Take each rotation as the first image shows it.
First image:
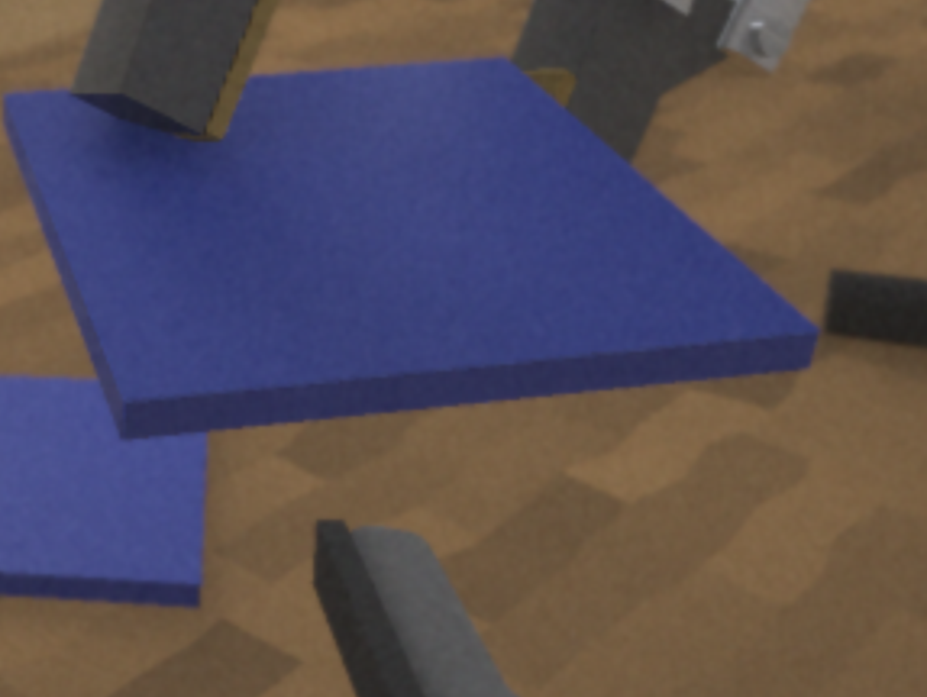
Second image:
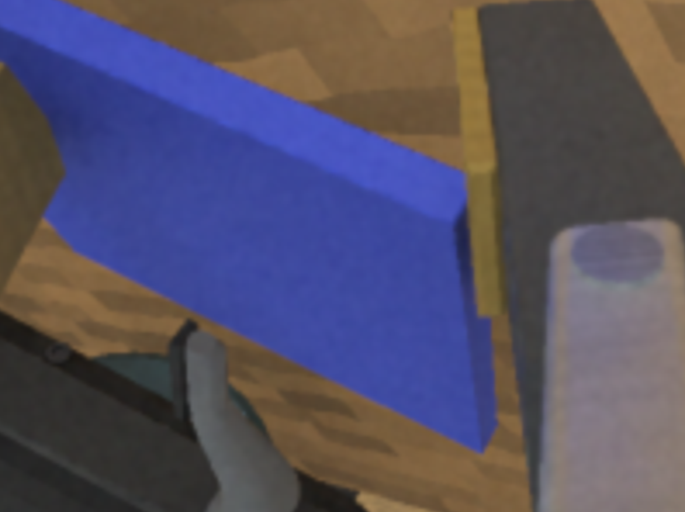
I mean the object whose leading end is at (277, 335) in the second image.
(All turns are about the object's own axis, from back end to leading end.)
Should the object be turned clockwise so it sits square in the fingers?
yes
